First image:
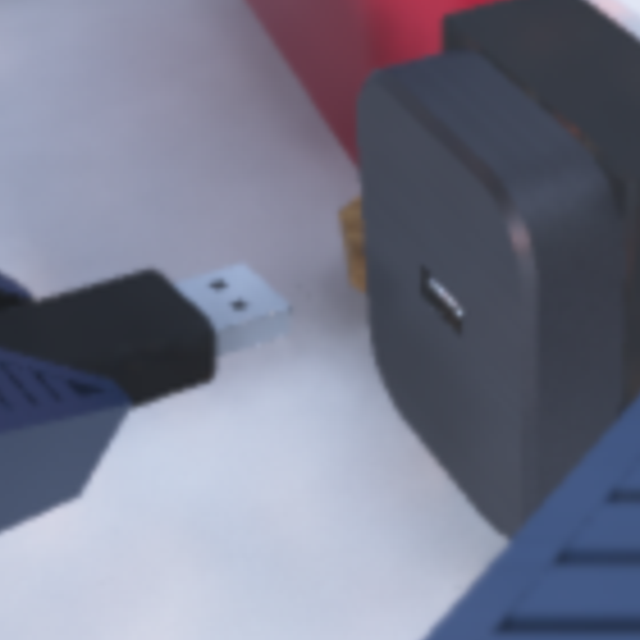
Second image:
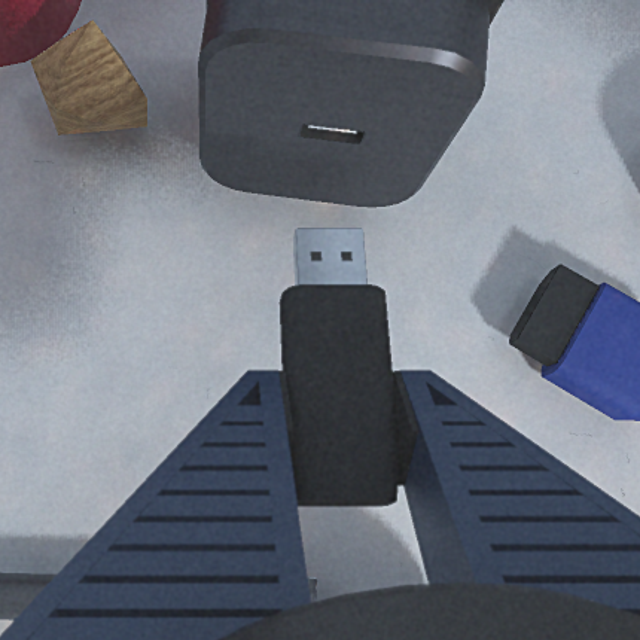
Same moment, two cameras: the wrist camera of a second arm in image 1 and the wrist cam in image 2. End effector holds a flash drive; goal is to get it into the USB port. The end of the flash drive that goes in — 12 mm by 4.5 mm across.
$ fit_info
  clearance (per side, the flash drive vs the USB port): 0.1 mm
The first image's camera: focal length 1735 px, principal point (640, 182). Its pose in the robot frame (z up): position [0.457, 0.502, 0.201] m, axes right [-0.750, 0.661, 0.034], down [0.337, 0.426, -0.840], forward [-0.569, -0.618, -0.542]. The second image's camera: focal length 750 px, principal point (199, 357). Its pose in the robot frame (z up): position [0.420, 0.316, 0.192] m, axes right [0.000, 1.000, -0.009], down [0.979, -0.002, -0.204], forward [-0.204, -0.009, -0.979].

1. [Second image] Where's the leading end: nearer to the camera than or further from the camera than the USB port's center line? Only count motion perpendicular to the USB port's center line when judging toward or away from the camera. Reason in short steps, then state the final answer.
The second image: leading end at (327, 233), USB port at (331, 134)
The first image: leading end at (267, 297), USB port at (441, 302)
Let g be the gap along the axis, d the offset away from the second image's camera, and s the offset to the right in the second image
s ≈ 1.3 mm
In the second image it looks 17.0 mm out along the axis: 0.87 g + 0.49 d = 17.0
In the first image it looks -8.0 mm across the axis (down is positive): 0.83 d + 0.55 s = -8.0
Solving: g = 25.5 mm, d = -10.5 mm
So: Nearer
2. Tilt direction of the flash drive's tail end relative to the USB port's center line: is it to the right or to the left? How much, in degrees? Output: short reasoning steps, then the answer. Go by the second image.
Leading end at (327, 233)
30 mm back along its center line: (337, 394)
If it were straight, that would be at (309, 397)
The difference has a component of 27.5 px to the right
At about 6.02 px/mm, that's 27.5 / 6.02 = 4.6 mm
Its tail end leans asin(4.6 / 30) = 9° that way, so its leading end points to the left
So: Right, 9°
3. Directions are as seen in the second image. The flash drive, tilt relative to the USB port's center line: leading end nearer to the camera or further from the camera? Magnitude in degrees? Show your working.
If it were straight, the flash drive would be seen about 68° from end-on
It's seen about 62° from end-on
Its tail end leans 68 - 62 = 6° nearer to the camera, so its leading end points further from the camera
So: Further, 6°
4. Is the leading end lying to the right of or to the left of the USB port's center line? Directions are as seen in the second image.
Right
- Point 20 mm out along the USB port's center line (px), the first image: (309, 348)
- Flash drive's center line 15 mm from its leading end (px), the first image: (161, 330)
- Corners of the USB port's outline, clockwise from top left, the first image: (420, 266), (462, 311), (463, 339), (422, 293)
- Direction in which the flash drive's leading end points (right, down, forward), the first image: [0.74, -0.23, 0.63]
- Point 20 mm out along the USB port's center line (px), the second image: (320, 228)
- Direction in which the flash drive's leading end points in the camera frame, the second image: [0.00, -0.94, 0.33]
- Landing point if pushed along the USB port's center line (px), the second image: (341, 106)
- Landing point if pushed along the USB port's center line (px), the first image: (440, 241)
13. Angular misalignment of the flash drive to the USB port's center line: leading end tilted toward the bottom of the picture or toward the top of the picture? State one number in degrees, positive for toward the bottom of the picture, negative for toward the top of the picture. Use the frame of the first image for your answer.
1
